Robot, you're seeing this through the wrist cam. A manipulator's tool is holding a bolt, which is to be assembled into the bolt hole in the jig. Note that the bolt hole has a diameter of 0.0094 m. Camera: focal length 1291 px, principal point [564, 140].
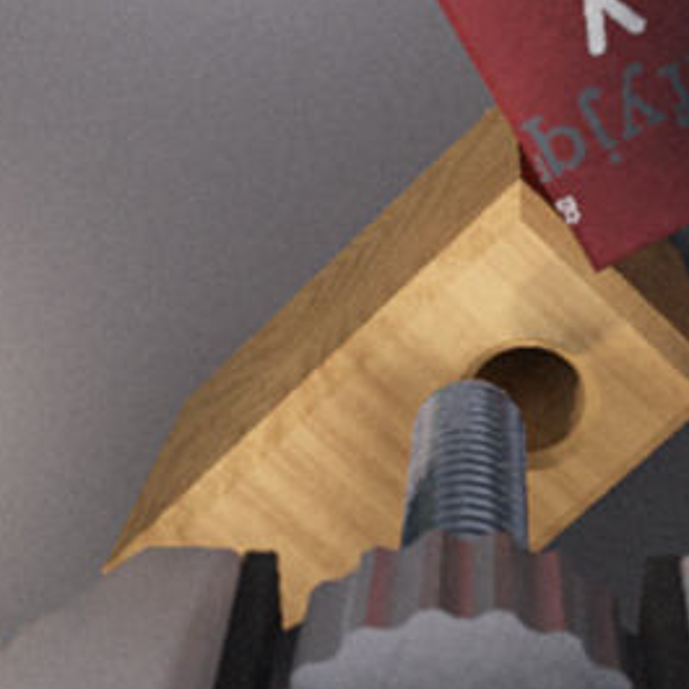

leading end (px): [469, 427]
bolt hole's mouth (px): [527, 406]
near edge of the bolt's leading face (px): [468, 378]
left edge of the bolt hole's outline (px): [467, 407]
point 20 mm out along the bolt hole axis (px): [535, 554]
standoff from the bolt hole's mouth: 8 mm
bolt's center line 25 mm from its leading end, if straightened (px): [461, 656]
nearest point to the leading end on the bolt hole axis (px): [530, 458]
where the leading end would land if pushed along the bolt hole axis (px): [470, 376]

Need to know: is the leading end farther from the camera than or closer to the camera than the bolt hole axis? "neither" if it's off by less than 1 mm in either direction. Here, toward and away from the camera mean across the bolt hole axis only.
closer

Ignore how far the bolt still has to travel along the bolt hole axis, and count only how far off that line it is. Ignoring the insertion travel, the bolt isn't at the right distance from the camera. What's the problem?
It's too close to the camera.
